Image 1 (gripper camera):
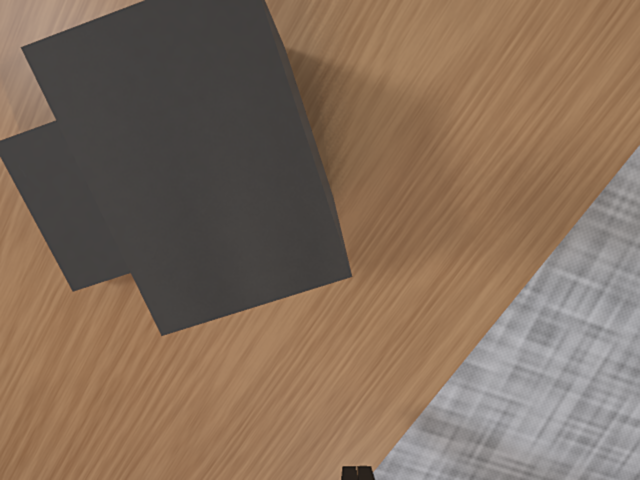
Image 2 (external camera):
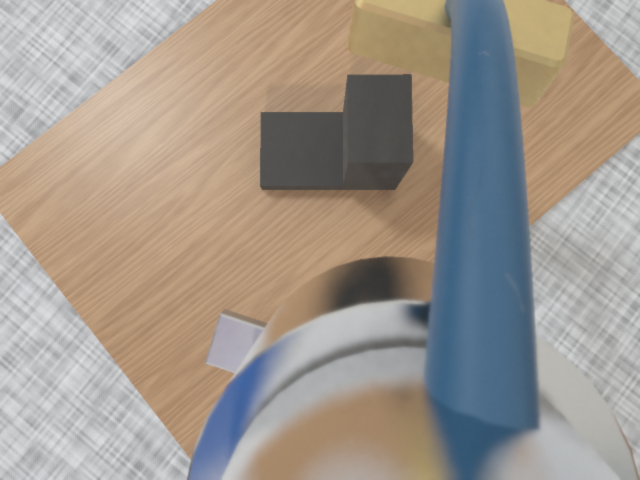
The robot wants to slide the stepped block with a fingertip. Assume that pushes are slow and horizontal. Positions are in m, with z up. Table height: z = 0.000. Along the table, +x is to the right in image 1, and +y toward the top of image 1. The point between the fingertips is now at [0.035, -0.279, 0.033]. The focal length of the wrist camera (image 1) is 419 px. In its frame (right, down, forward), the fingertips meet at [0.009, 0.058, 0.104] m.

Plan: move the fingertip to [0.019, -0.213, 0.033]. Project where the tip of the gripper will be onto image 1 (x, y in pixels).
[284, 208]

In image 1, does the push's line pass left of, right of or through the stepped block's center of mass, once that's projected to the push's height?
Right of it

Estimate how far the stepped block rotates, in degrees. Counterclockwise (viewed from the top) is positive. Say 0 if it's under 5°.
10

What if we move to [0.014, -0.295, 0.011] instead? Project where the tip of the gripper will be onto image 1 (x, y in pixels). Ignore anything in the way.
[279, 453]

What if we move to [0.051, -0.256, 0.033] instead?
[423, 389]

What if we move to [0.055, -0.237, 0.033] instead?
[449, 317]

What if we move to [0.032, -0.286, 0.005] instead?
[336, 414]
